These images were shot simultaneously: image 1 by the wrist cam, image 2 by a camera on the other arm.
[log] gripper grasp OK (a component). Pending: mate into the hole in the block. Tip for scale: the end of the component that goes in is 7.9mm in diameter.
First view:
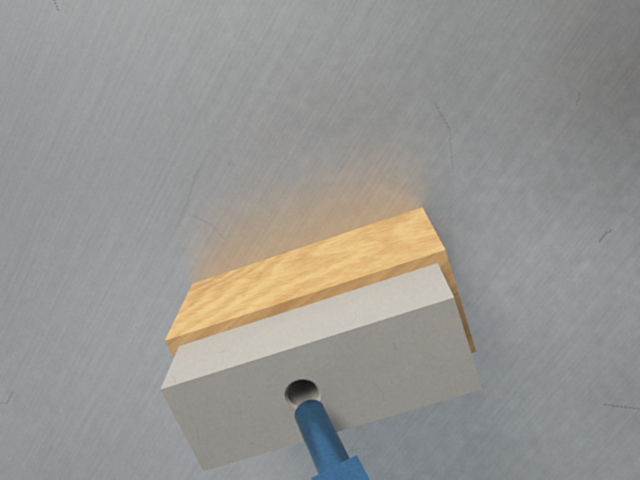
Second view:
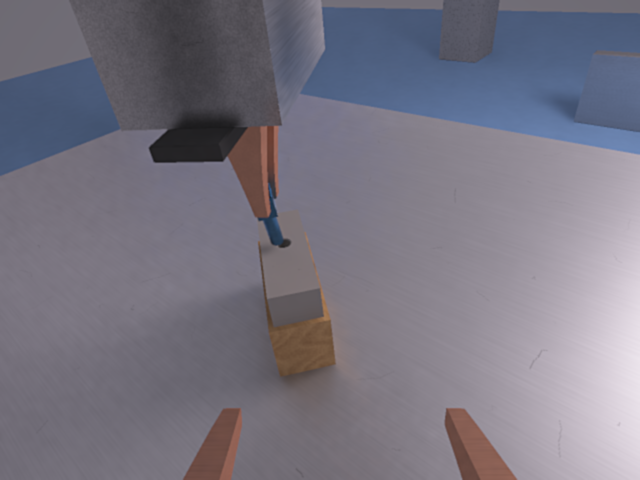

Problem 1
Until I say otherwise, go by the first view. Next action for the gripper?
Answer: Swing the component's back end 16° left, pivoting on its tip. Move the component 2 mm left and 3 mm closer to the camera. Then guide it straight in.
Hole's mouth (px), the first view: (302, 394)
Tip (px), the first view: (309, 413)
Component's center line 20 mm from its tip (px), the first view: (333, 465)
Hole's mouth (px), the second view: (283, 243)
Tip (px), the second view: (277, 240)
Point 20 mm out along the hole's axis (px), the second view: (278, 214)
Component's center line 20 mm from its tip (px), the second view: (269, 218)
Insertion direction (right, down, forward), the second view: [0.09, 0.79, 0.60]
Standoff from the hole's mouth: 3 mm
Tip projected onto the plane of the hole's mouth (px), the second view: (277, 244)
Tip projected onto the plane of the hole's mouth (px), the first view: (309, 404)
